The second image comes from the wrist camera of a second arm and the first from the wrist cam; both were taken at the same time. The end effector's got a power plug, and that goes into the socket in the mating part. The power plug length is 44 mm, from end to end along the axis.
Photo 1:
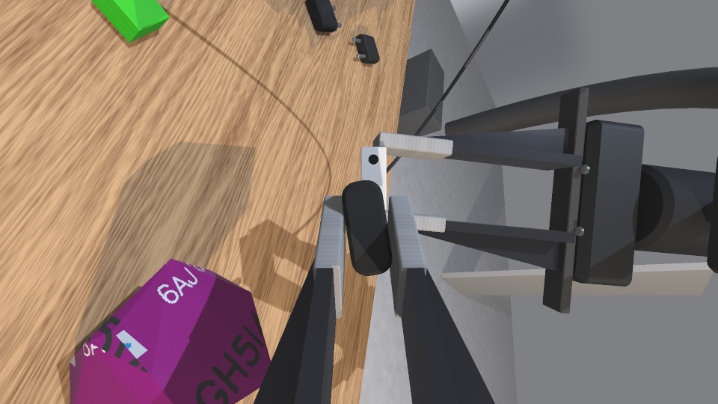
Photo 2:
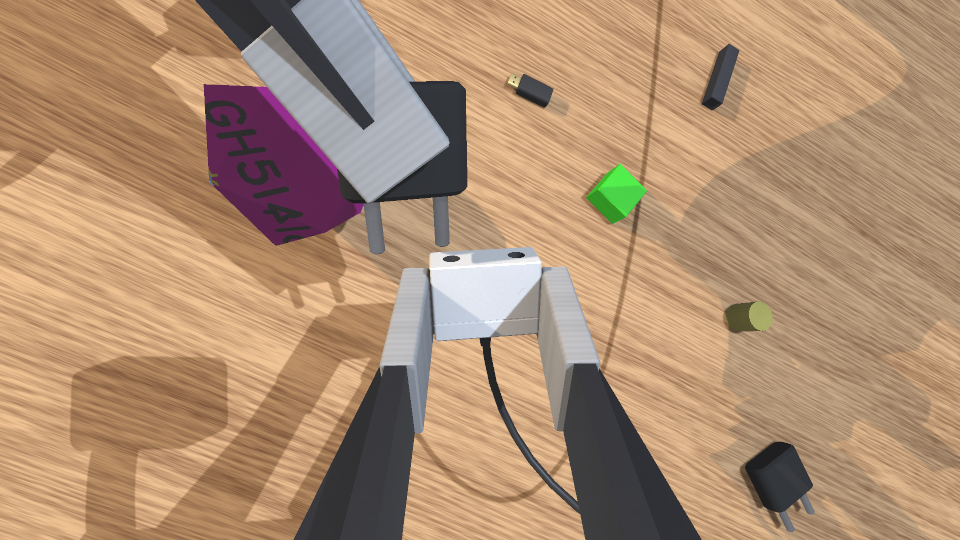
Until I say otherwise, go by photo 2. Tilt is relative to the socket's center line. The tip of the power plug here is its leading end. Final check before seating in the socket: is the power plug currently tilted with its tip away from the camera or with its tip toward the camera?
It is tilted with its tip 3.5° away from the camera.
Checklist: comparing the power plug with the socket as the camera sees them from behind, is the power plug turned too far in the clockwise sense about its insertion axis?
No
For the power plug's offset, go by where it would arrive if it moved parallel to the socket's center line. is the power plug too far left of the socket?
yes
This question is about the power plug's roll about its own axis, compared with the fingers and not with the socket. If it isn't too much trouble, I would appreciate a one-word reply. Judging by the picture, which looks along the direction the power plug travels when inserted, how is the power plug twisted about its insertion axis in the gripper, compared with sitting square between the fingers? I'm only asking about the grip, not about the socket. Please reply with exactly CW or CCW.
CCW
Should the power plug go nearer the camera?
Yes
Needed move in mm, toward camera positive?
3.9 mm
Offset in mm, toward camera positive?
-3.9 mm
